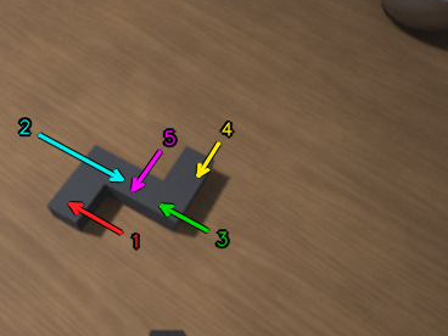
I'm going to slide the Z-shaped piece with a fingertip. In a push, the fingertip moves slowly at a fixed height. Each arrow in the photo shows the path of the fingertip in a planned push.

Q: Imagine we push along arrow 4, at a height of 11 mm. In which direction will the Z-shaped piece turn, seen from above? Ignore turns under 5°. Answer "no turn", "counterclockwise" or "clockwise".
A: clockwise
